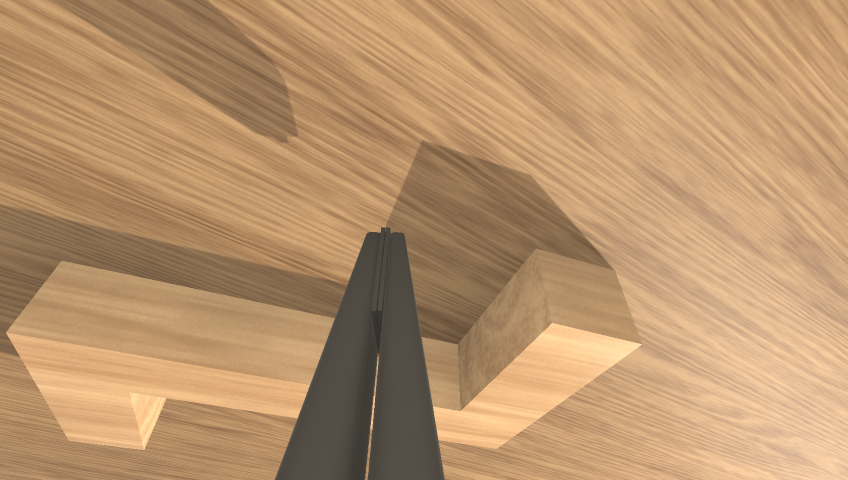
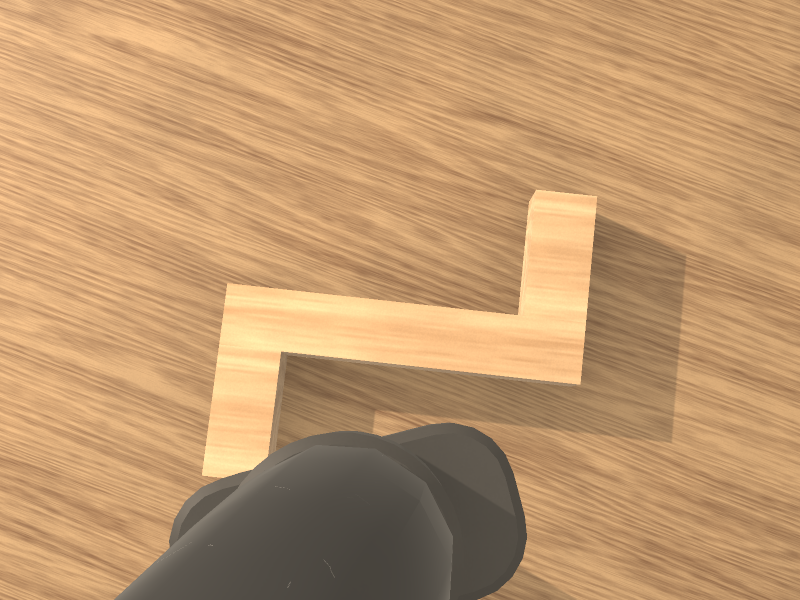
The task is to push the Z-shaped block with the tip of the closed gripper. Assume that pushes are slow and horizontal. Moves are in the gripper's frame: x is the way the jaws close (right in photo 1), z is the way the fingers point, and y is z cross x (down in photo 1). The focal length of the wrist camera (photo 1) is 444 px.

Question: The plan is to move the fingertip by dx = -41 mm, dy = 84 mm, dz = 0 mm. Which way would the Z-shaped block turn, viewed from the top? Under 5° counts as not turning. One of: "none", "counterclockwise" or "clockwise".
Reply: none
